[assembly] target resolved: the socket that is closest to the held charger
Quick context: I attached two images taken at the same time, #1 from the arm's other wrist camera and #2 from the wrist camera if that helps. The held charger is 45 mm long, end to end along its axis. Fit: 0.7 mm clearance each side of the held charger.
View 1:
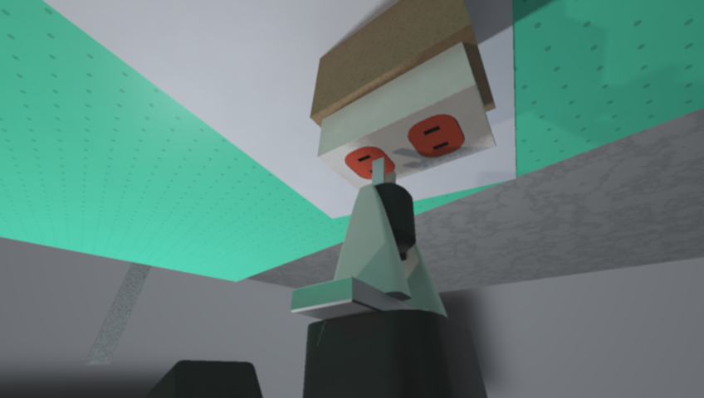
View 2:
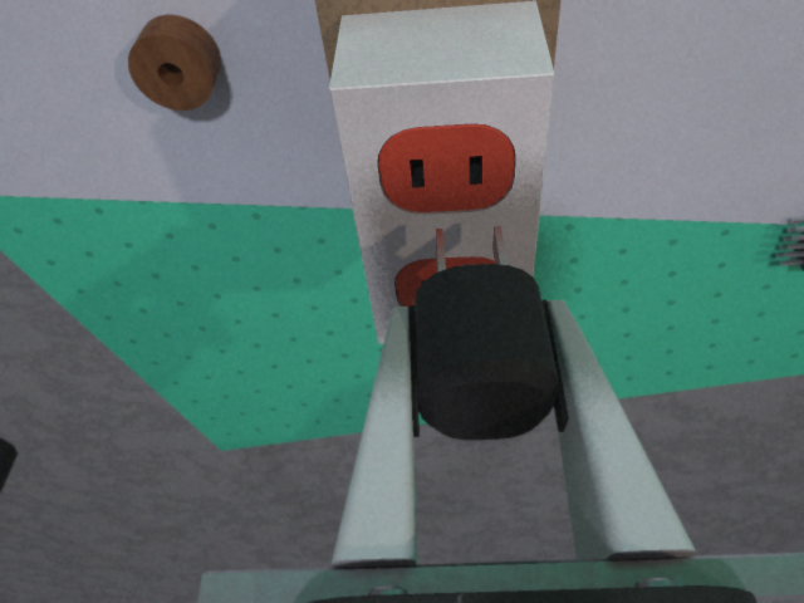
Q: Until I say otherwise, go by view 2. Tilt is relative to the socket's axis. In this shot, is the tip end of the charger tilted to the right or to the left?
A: It's tilted to the left.
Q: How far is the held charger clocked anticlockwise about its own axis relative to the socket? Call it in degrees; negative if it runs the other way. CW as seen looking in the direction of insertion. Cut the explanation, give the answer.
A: -2
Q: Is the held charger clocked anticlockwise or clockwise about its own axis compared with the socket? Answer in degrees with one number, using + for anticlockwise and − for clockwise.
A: -2
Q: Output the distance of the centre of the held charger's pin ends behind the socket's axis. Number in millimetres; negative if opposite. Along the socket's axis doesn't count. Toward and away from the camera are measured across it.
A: 11.3
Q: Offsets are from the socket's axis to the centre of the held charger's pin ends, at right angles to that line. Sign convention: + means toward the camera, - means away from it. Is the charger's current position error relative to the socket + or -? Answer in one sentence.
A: The error is -.
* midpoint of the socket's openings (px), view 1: (370, 164)
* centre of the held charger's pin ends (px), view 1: (384, 166)
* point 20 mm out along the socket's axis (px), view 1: (370, 194)
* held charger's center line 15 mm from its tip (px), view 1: (384, 190)
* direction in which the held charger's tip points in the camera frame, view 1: [0.06, -0.85, 0.53]
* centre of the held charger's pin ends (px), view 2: (467, 236)
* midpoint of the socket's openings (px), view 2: (446, 172)
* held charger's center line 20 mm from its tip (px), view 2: (475, 305)
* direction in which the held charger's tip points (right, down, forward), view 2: [-0.02, -0.76, 0.65]
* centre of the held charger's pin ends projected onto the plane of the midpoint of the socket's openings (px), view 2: (465, 210)
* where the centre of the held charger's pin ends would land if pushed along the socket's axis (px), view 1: (383, 153)
